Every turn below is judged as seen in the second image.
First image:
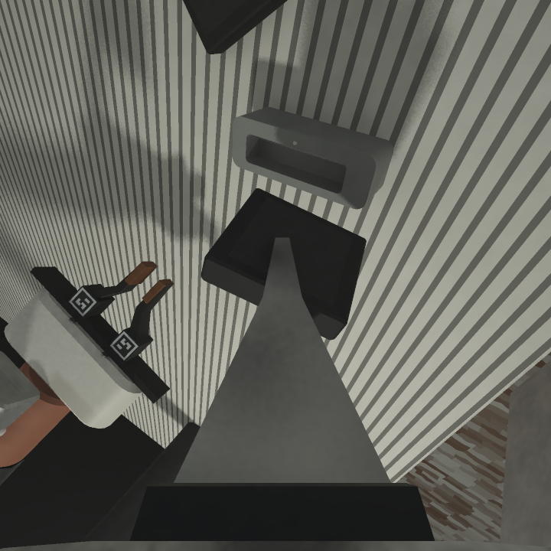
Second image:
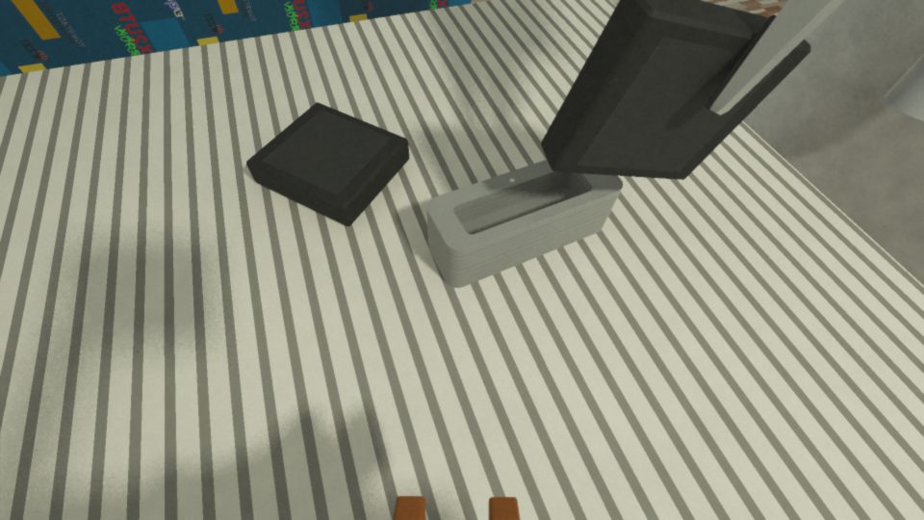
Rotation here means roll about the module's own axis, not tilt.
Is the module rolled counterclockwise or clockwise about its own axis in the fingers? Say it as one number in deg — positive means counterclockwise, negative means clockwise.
-22
